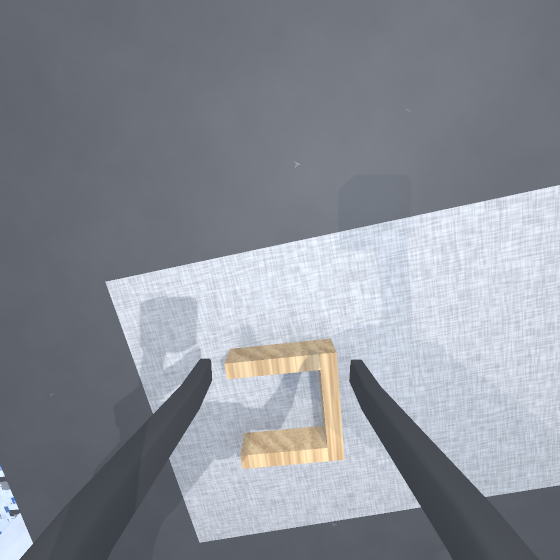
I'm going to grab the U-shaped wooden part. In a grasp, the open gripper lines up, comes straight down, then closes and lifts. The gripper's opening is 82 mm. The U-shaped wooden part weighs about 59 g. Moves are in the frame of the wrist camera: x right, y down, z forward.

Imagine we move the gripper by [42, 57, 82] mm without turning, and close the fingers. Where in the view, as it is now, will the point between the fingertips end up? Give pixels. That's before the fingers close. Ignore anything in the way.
[327, 403]

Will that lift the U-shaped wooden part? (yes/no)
yes
